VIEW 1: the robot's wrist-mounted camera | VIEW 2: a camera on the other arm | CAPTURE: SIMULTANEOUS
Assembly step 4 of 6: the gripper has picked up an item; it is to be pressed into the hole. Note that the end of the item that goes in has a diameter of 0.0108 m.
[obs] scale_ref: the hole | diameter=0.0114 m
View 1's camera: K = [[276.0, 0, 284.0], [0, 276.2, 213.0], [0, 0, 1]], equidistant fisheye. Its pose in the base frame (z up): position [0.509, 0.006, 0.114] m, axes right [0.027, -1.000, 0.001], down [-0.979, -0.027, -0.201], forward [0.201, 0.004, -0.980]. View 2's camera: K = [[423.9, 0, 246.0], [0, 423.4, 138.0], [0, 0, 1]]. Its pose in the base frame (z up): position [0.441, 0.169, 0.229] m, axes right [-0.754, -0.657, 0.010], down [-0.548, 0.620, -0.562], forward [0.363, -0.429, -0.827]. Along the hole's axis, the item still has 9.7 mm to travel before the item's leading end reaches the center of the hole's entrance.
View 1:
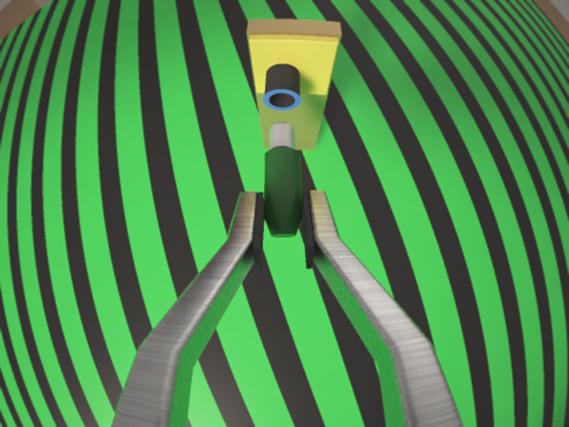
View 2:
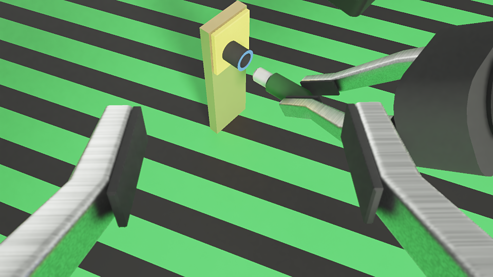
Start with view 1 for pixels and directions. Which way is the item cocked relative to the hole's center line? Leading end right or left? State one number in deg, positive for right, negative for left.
-2.4

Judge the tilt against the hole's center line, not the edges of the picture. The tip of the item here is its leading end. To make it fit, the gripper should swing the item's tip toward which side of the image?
Right

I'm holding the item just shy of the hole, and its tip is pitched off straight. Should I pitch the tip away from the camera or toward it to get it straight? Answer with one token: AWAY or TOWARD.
TOWARD

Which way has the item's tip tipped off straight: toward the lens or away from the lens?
Away from the lens, by 1.7°.

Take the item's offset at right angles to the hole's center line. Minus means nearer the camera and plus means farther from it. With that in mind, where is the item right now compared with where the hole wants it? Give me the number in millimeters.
+6.0 mm

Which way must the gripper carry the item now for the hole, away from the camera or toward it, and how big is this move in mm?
Toward the camera, 6.0 mm.

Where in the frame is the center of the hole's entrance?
(281,100)

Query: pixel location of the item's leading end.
(282,126)

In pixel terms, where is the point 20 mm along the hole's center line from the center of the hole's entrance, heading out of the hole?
(280,141)

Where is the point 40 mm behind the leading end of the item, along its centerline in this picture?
(283,216)

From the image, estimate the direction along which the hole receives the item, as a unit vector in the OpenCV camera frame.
[0.03, -0.98, 0.20]

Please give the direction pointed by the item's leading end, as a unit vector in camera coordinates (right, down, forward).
[-0.01, -0.97, 0.23]

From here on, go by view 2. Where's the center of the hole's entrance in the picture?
(245,60)

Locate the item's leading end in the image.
(256,73)

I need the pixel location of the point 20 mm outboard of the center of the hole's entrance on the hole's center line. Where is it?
(267,74)

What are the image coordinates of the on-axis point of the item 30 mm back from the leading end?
(291,93)

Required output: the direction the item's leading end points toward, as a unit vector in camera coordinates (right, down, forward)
[-0.78, -0.51, 0.37]

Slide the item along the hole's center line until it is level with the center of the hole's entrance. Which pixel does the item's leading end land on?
(245,66)

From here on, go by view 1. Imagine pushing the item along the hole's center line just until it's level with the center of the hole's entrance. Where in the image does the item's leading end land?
(282,107)
